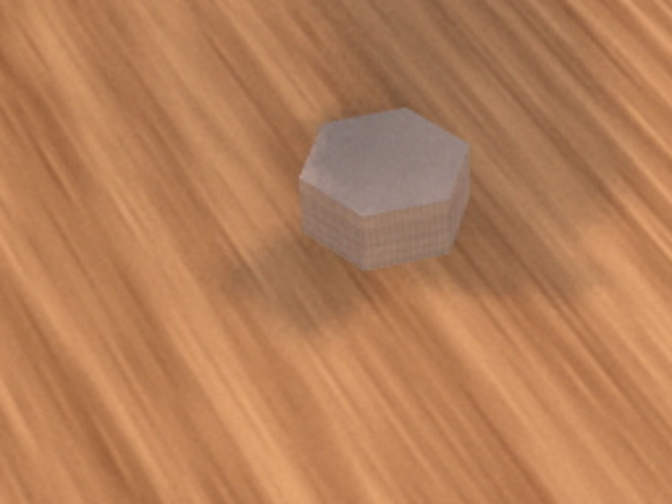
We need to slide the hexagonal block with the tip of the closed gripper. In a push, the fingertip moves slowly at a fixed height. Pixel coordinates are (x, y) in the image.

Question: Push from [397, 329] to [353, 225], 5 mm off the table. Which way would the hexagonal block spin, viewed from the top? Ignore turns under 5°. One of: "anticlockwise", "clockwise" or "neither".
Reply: clockwise
